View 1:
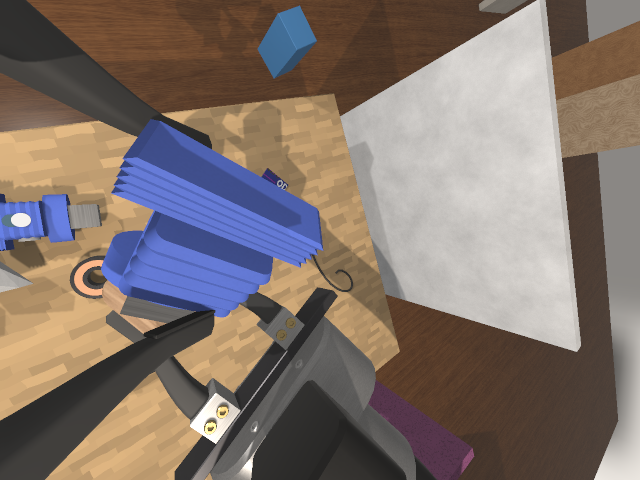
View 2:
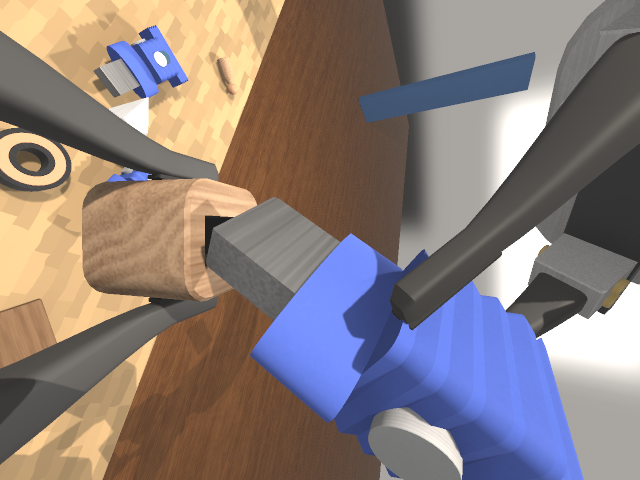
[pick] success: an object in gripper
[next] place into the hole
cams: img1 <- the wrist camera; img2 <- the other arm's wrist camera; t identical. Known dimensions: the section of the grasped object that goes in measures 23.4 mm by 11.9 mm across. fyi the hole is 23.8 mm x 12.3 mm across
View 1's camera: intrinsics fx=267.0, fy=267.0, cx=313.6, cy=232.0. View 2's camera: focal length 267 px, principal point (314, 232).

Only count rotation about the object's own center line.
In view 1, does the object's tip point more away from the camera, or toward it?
Away
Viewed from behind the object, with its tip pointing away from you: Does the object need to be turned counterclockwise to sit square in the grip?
Yes
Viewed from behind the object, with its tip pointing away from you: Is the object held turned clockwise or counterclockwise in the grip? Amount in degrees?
29° clockwise
